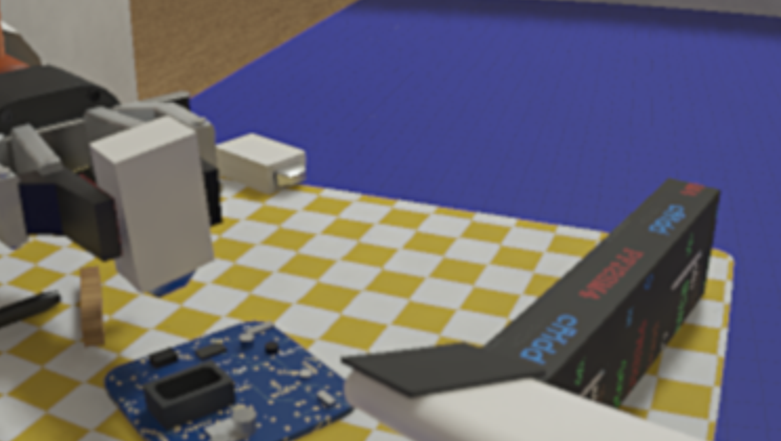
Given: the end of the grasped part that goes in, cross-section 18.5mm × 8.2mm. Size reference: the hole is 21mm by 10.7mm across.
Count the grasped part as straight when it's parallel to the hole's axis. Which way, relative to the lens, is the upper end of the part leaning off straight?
Toward the lens
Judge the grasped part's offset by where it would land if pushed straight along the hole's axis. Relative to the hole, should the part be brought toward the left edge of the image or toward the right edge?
It should be brought toward the right edge.
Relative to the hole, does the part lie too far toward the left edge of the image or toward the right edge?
It lies too far toward the left edge.
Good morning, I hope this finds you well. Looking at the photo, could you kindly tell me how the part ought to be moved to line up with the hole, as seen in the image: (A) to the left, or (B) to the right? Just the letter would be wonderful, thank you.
B
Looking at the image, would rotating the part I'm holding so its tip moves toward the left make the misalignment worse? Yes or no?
No
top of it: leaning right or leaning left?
left
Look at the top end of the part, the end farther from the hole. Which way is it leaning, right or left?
Left
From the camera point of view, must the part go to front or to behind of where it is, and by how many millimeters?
To front, 5.4 mm
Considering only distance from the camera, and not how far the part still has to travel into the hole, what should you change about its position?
Move it closer to the camera
